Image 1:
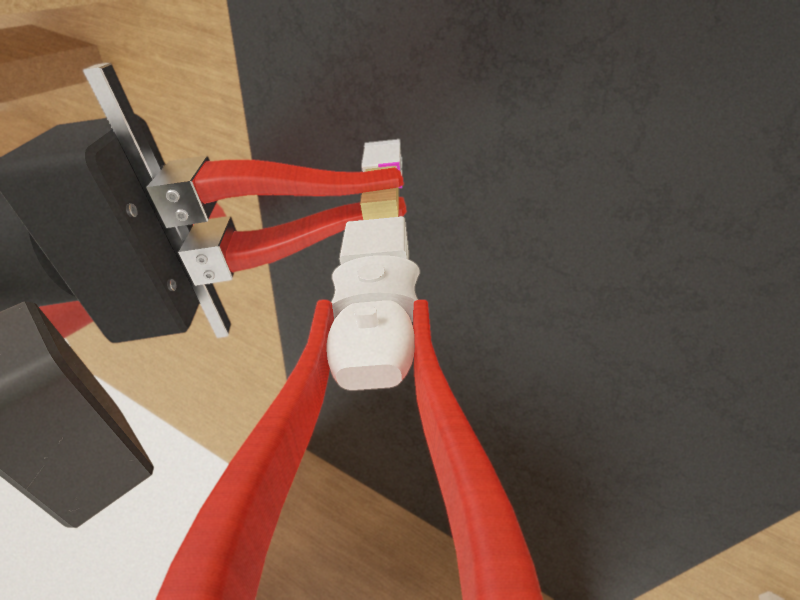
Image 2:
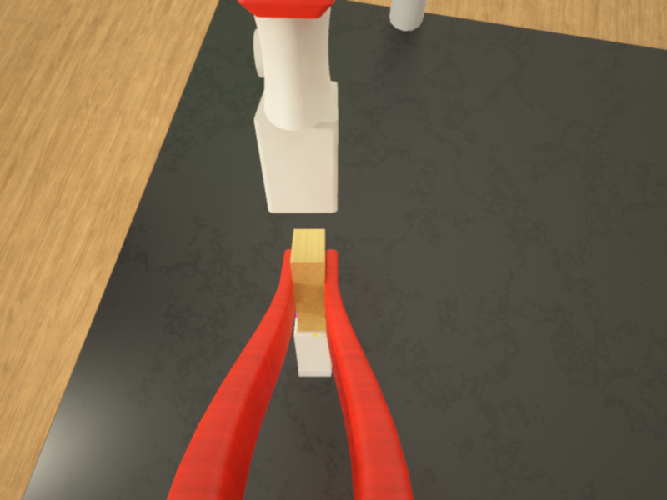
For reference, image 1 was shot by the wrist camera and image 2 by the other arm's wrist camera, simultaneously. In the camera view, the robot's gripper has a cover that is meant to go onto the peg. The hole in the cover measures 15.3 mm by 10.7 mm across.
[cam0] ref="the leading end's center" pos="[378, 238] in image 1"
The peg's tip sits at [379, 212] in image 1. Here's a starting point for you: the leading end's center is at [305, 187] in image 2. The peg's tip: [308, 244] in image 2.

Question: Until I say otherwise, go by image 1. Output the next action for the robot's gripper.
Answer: It's lined up and straight, so slide it straight on.

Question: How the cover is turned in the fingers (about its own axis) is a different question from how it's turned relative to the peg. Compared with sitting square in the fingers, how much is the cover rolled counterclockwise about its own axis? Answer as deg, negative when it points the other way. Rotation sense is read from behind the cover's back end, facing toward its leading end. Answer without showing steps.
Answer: +6

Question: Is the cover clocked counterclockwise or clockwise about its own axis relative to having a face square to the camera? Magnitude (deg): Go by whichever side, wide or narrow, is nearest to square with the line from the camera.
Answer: 11 degrees counterclockwise

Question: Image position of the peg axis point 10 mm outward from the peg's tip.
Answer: [379, 224]

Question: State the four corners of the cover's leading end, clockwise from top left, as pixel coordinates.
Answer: [345, 221], [404, 215], [408, 255], [353, 260]

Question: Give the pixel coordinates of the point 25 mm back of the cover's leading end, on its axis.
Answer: [375, 278]

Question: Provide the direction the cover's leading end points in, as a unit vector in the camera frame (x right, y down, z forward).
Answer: [-0.01, -0.62, 0.79]

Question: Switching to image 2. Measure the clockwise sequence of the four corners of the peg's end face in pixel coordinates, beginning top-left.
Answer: [294, 229], [324, 229], [323, 262], [290, 262]

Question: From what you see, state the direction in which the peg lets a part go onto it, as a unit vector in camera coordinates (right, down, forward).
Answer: [0.00, 0.71, 0.70]

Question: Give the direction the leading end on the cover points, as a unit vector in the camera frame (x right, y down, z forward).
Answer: [0.00, 0.71, 0.70]

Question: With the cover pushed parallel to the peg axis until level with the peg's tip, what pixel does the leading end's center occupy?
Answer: [308, 244]

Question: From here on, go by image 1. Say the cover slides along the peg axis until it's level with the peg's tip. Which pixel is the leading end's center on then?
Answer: [379, 213]
